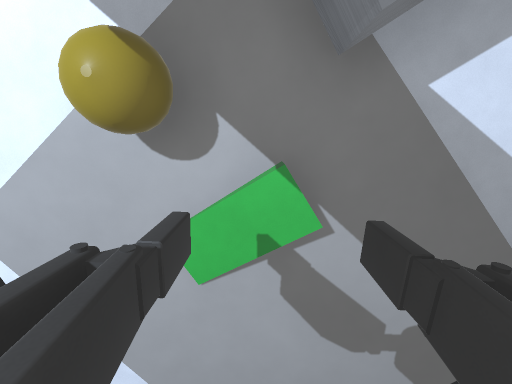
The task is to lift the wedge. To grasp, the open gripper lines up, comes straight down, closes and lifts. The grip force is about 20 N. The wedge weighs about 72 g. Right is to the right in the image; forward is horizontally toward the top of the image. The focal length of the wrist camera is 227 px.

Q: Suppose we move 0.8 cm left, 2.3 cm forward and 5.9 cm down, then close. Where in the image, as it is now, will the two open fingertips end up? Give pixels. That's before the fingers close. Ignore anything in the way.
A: [201, 169] and [318, 175]

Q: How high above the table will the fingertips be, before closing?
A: 1.4 cm

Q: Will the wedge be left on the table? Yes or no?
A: Yes
